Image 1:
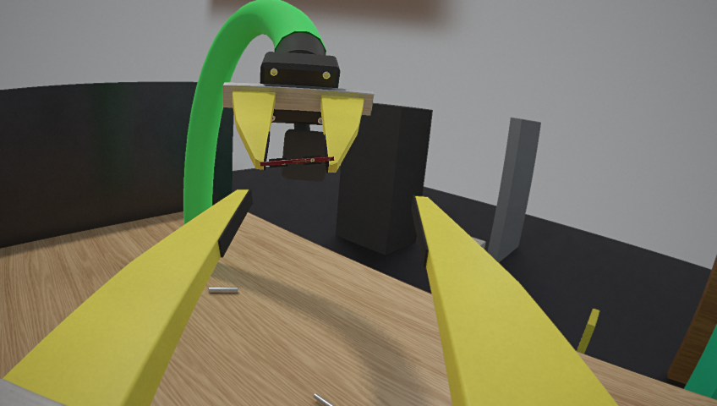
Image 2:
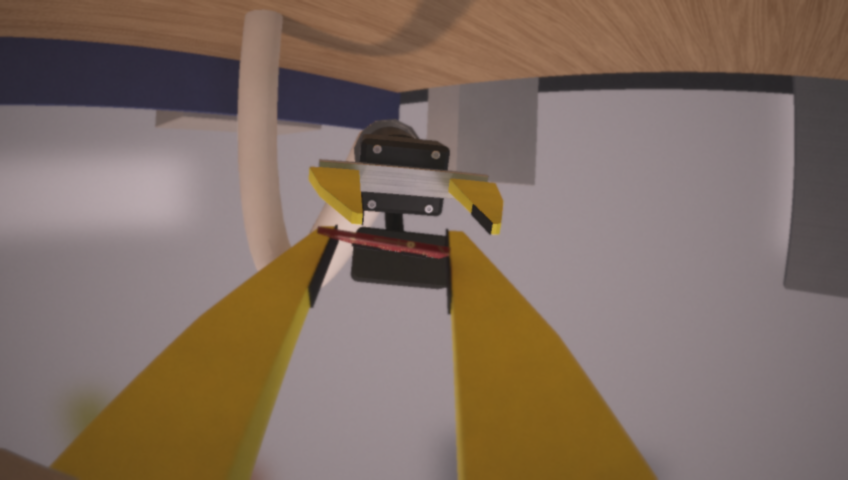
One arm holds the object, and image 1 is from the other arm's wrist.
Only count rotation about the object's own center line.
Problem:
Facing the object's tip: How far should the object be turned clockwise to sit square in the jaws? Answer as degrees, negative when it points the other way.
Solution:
7
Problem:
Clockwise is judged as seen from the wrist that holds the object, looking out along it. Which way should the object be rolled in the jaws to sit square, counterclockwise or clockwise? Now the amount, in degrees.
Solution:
7° counterclockwise
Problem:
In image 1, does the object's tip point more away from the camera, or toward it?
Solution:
toward
